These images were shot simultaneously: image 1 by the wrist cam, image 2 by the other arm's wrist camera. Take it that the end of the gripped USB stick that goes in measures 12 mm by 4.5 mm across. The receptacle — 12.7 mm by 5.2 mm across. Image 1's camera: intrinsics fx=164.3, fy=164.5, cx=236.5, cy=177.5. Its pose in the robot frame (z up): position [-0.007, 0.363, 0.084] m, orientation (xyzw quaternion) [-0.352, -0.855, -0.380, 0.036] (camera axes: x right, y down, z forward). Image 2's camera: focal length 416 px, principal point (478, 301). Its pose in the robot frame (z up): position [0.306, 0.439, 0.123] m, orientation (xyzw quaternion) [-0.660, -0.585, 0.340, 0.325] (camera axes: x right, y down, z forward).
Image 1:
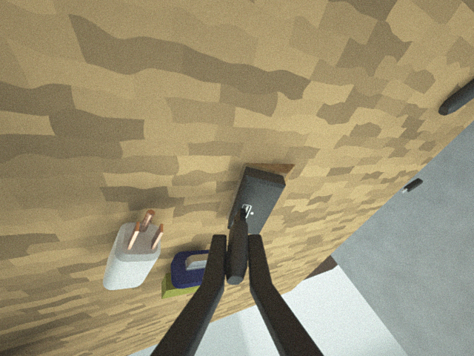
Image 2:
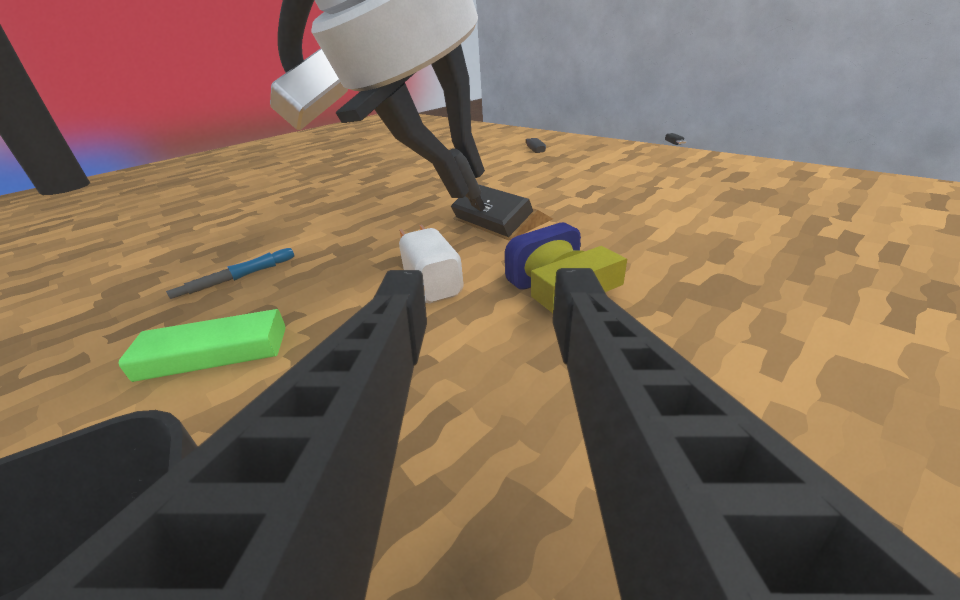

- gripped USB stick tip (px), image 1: (239, 213)
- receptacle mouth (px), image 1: (244, 211)
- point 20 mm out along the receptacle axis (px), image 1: (244, 234)
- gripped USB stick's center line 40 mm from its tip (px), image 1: (235, 271)
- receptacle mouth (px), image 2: (483, 206)
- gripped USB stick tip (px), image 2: (478, 206)
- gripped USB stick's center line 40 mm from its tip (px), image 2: (455, 158)
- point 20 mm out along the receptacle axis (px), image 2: (472, 183)
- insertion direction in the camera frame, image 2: [0.35, 0.60, 0.72]
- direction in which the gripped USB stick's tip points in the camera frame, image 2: [0.36, 0.58, 0.73]
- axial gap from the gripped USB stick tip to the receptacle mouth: 2.8 mm
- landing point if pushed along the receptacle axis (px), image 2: (480, 209)
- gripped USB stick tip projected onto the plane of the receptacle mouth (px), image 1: (240, 210)

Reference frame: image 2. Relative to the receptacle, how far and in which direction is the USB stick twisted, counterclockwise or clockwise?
It's twisted 10° clockwise.

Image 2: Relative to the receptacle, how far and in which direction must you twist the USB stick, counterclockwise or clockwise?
Twist it 10° counterclockwise.

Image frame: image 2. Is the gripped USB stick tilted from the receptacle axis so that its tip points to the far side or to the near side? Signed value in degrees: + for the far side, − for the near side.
+1

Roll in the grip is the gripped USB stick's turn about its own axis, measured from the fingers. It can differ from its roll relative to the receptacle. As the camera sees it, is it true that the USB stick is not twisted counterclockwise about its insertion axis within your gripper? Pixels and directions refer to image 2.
Yes

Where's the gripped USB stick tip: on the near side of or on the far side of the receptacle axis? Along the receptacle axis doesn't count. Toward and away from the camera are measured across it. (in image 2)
near side

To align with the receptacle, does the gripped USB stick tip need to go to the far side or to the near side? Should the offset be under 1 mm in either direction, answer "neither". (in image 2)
far side
